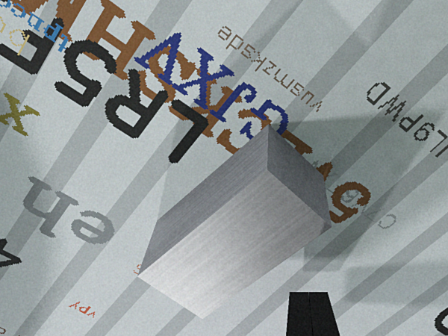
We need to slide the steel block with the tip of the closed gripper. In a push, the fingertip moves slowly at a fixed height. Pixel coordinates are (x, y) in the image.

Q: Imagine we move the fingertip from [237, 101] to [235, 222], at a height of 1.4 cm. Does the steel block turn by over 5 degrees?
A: Yes.
